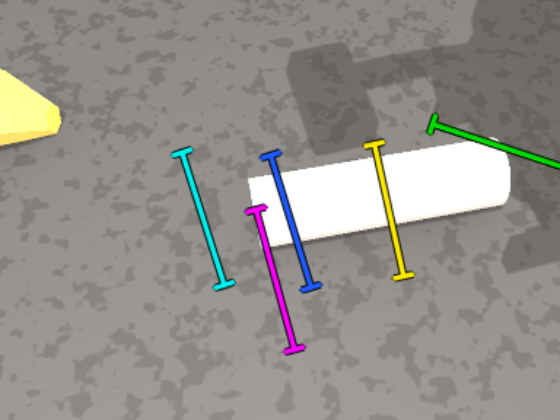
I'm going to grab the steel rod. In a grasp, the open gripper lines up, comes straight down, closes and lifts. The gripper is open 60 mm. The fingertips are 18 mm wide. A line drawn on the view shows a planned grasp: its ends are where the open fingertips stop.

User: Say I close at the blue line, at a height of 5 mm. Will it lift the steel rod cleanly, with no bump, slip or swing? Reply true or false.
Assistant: true
